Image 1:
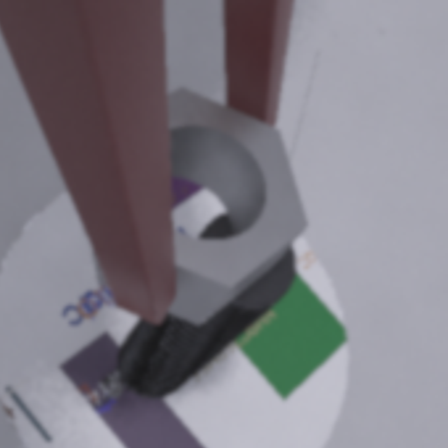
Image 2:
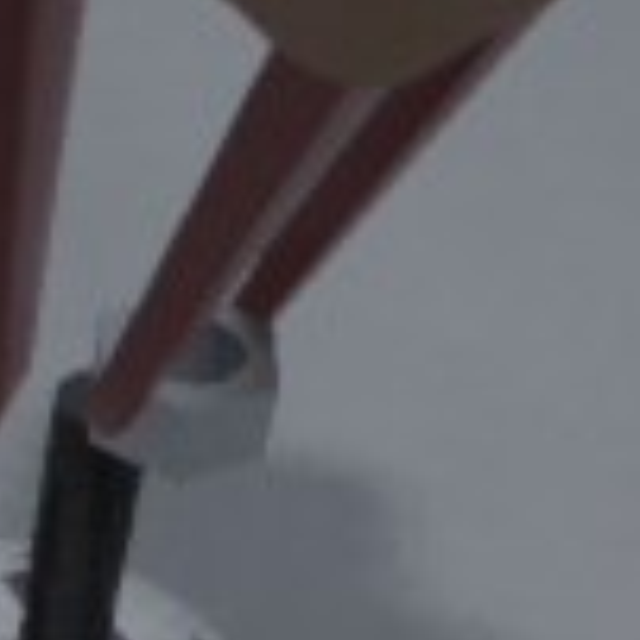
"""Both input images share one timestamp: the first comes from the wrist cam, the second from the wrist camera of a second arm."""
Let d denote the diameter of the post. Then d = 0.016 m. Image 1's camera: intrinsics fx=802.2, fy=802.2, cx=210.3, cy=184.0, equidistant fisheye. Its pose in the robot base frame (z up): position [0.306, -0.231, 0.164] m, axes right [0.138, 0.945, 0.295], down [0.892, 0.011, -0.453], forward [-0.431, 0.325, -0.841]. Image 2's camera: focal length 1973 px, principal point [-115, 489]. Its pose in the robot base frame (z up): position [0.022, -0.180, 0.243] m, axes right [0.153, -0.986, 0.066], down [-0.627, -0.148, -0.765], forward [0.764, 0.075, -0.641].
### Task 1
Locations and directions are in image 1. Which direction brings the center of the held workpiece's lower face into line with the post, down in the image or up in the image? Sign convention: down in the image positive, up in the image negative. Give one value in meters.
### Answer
0.0027
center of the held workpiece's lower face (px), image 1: [176, 228]
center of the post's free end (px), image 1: [249, 256]
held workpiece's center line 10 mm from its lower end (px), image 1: [196, 194]
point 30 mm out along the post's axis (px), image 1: [337, 156]
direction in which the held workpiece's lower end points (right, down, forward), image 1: [-0.30, 0.49, 0.82]
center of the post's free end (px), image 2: [105, 396]
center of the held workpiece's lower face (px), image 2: [174, 419]
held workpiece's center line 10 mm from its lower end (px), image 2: [184, 367]
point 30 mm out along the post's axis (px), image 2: [134, 231]
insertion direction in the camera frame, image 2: [-0.07, 0.77, 0.64]
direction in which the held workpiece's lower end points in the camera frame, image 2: [-0.05, 0.74, 0.67]
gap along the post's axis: 0.0007 m
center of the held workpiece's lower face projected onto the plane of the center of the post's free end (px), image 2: [174, 423]
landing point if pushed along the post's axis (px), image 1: [175, 230]
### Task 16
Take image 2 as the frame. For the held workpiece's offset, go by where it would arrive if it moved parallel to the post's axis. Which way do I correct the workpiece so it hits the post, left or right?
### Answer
left
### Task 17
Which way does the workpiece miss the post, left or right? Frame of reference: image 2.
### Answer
right
